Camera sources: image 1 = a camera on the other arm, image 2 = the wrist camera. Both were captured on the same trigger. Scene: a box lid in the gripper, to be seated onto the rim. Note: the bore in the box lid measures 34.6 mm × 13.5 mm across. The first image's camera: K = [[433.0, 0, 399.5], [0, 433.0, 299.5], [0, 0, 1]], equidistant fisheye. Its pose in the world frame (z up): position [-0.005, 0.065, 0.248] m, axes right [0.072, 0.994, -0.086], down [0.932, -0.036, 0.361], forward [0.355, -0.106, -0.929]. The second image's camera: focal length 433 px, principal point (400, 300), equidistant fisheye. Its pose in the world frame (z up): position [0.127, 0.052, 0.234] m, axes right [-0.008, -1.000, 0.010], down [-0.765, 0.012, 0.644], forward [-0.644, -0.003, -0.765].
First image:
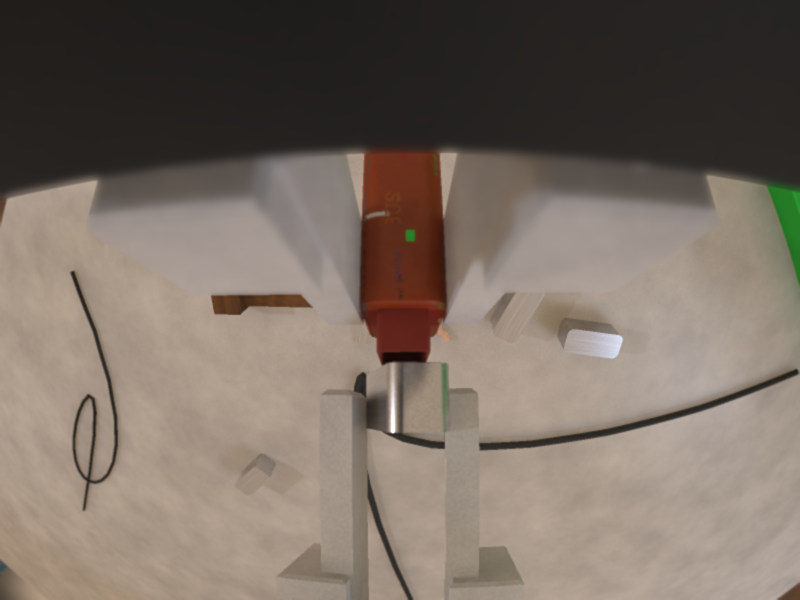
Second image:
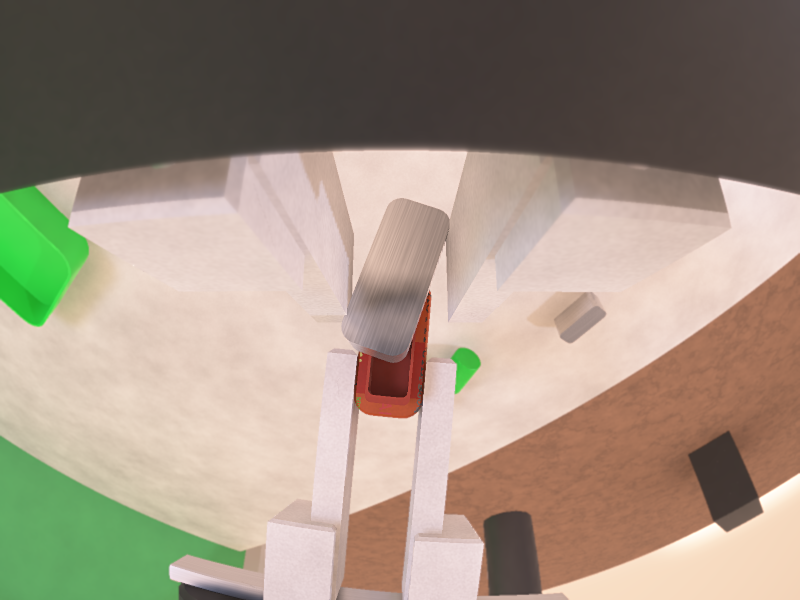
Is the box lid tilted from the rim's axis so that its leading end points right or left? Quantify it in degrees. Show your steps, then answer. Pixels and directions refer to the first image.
Leading end at (403, 369)
10 mm back along its center line: (403, 405)
If it were straight, that would be at (403, 405)
The difference has a component of 0.2 px left
At about 3.65 px/mm, that's 0.2 / 3.65 = 0.1 mm
Its tail end leans asin(0.1 / 10) = 1° that way, so its leading end points right
Answer: right, 1°
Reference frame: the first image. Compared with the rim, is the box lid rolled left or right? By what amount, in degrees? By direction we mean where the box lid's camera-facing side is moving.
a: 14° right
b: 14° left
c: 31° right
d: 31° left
a
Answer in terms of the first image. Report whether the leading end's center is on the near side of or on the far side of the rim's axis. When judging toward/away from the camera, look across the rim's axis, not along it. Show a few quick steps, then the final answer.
Leading end at (403, 369), rim at (403, 360)
Gap along the axis ≈ 0.6 mm
Pushed straight on, it lands at (403, 367)
Its miss has a component of 6.4 px to the far side
Scale that way ≈ 0.49 px/mm
Offset = 6.4 / 0.49 = 13.1 mm
Answer: far side
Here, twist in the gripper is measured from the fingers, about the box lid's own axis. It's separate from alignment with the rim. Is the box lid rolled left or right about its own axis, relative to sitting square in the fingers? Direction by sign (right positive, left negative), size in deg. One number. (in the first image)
+19
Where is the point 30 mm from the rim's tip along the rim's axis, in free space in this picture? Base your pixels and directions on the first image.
(404, 482)
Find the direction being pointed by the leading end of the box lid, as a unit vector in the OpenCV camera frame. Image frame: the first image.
[0.00, -0.97, 0.26]
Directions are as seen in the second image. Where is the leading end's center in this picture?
(397, 291)
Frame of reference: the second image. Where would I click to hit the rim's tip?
(392, 341)
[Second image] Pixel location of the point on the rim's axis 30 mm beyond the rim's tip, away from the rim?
(390, 320)
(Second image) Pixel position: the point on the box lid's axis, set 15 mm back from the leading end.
(397, 274)
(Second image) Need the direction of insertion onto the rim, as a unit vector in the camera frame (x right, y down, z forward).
[0.00, 0.23, 0.97]
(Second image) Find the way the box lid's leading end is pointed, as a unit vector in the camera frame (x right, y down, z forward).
[-0.01, 0.24, 0.97]
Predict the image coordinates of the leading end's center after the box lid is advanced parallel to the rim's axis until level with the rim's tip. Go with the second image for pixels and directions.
(397, 291)
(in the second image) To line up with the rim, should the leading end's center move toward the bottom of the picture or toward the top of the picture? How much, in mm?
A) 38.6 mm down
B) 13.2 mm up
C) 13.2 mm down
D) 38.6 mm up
C
